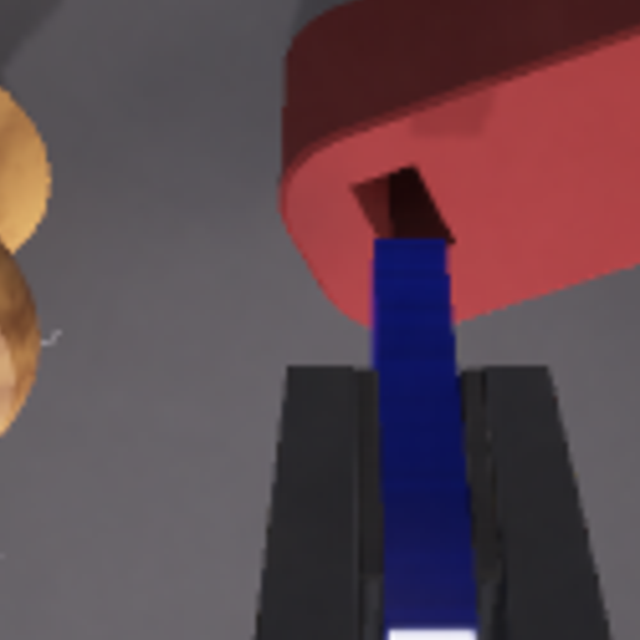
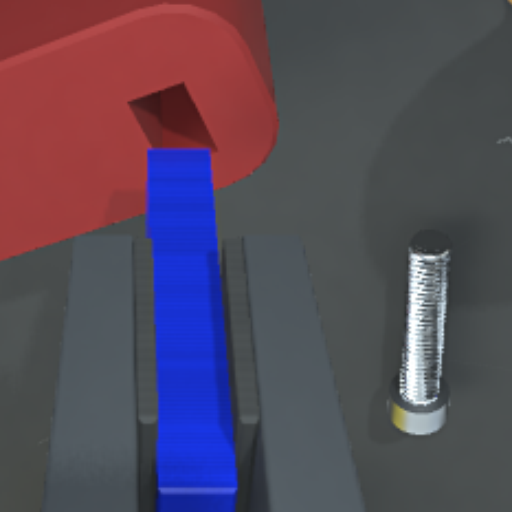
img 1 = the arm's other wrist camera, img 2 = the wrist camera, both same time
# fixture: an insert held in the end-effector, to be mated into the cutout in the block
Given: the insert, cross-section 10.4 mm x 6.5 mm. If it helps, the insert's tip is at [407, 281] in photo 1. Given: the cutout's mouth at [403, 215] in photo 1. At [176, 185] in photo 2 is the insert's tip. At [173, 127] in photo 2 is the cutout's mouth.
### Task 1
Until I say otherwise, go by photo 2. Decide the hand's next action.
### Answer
Twist the insert 24.2° counterclockwise, as seen from its tail end. Then slide it straight in.
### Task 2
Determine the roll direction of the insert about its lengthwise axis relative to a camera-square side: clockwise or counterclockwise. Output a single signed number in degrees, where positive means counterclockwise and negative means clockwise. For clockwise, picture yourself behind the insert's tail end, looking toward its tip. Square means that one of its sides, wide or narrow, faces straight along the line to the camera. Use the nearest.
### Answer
-4.3
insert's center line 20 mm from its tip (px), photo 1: [416, 438]
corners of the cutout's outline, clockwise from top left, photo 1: [349, 186], [415, 163], [456, 244], [392, 265]
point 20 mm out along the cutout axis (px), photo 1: [411, 357]
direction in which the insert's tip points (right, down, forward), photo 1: [0.00, -0.70, 0.71]
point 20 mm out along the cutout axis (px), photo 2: [180, 251]
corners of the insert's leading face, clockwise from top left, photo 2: [147, 147], [209, 147], [204, 221], [145, 221]
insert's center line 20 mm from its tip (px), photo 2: [184, 322]
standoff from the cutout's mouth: 9.8 mm
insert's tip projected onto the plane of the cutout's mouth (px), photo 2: [173, 126]
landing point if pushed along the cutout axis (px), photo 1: [403, 215]
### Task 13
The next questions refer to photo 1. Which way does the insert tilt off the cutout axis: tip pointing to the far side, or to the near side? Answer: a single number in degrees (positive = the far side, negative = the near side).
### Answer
0.0
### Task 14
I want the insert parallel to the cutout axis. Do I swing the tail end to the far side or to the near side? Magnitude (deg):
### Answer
0.0°
